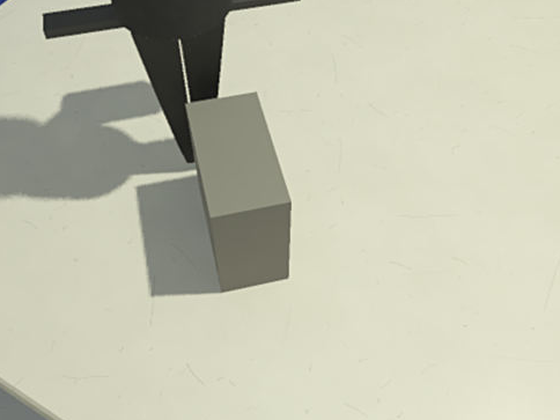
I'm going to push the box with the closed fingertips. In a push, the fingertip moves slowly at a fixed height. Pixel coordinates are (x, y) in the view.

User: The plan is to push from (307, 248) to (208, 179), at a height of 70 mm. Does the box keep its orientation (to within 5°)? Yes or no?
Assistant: No
